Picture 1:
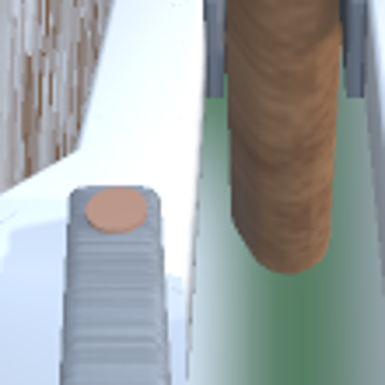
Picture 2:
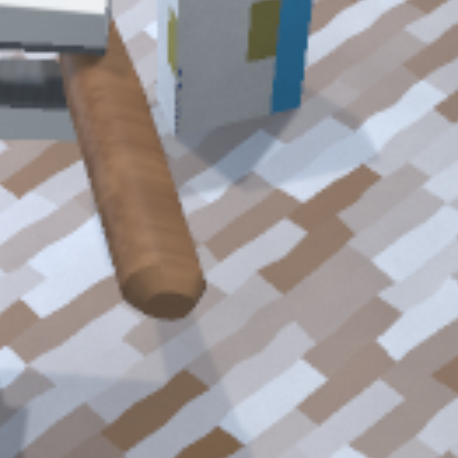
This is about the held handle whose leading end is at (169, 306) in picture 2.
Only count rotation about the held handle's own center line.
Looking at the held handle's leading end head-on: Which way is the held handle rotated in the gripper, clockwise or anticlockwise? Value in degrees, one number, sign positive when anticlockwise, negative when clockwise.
-30
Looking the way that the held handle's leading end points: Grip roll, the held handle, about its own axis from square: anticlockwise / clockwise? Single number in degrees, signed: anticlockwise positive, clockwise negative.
30
